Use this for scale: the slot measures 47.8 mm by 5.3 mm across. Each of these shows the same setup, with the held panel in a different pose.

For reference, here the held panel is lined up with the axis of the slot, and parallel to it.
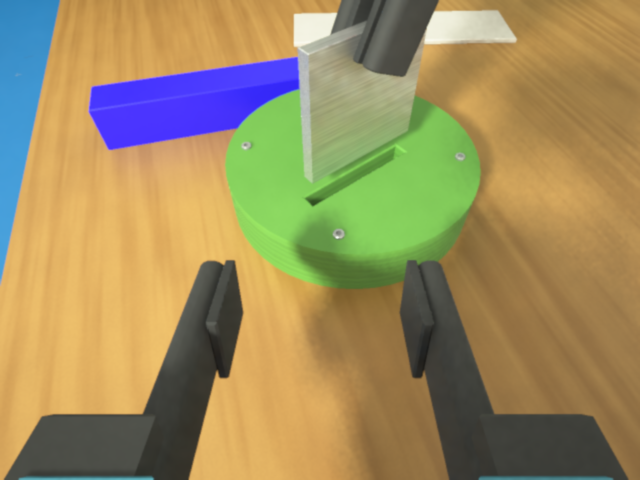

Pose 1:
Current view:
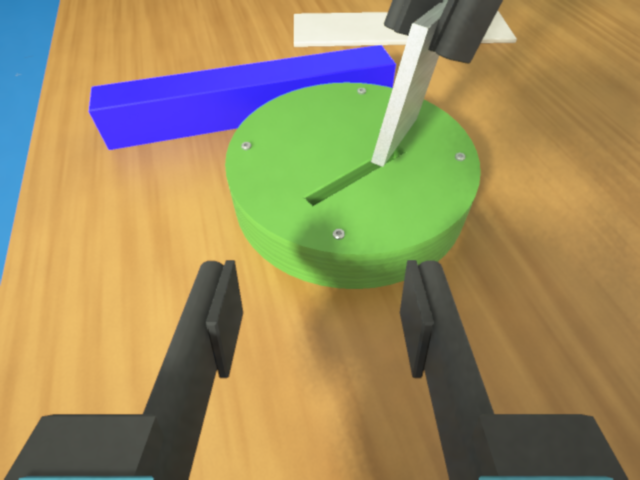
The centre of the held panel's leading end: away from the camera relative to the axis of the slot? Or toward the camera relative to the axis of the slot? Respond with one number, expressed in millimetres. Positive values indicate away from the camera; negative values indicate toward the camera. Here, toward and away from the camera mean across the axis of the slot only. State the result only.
15

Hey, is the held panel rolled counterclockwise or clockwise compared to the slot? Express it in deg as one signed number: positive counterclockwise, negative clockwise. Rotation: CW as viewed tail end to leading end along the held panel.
26

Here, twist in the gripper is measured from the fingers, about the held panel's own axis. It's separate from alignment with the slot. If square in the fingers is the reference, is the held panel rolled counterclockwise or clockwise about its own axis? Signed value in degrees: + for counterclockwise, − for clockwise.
26

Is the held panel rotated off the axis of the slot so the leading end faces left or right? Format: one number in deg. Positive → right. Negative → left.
-9

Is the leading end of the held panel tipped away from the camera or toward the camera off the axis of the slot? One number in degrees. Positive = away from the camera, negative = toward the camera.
-10
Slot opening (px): (357, 173)

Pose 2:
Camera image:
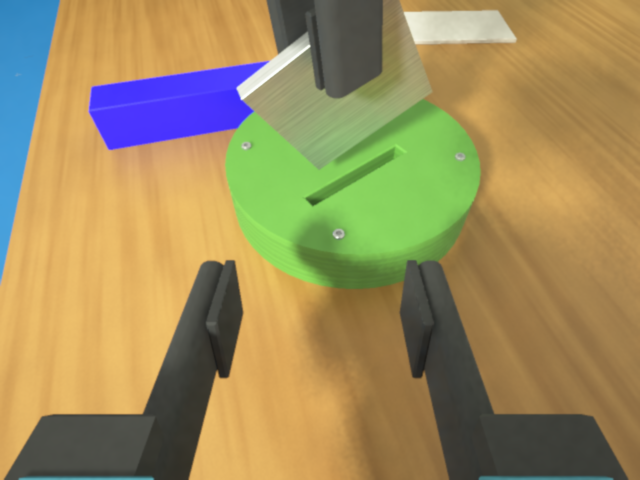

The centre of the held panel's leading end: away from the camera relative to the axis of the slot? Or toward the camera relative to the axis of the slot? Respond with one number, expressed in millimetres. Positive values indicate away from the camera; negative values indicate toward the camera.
1

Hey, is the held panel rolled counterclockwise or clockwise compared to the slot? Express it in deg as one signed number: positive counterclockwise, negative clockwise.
-18

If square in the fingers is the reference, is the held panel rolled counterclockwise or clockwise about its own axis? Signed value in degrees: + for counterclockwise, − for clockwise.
-18

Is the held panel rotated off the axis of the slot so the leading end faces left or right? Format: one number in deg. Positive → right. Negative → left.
23

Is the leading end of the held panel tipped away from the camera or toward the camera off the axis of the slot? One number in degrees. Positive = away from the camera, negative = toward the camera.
24
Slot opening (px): (357, 173)

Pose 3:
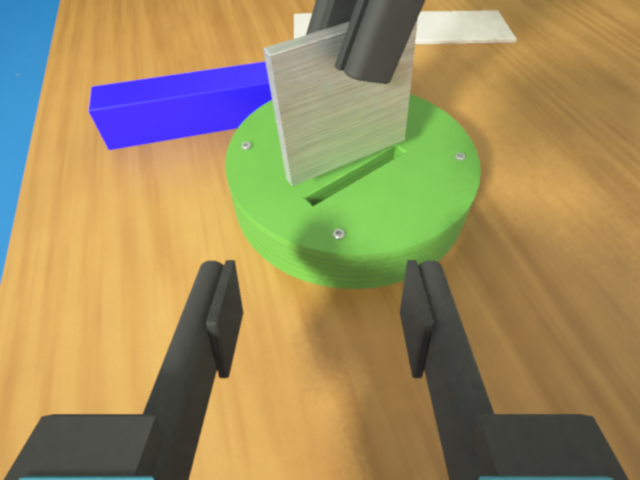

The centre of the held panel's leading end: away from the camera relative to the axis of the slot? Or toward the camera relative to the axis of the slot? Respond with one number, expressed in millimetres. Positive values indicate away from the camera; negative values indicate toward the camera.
-5

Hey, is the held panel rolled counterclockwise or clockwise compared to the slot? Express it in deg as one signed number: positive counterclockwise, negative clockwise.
-10

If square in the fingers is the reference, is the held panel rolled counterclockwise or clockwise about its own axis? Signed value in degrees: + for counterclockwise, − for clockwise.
-10

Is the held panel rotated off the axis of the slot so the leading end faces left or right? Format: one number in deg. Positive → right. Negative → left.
3

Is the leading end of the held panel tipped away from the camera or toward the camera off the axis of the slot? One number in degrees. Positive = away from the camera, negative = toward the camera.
-1
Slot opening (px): (357, 173)

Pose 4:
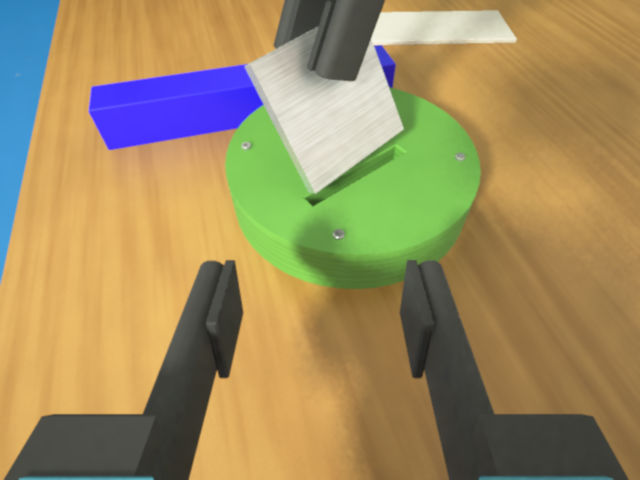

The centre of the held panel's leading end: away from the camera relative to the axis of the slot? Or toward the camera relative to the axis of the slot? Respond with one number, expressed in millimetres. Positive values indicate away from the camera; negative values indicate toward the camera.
0

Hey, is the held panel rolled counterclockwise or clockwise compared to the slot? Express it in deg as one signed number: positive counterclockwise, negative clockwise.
3

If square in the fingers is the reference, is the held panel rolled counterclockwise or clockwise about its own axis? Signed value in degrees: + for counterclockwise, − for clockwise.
2

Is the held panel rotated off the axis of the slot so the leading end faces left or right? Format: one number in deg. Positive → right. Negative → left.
26

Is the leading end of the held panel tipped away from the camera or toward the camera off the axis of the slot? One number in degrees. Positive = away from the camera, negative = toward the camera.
-20
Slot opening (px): (357, 173)
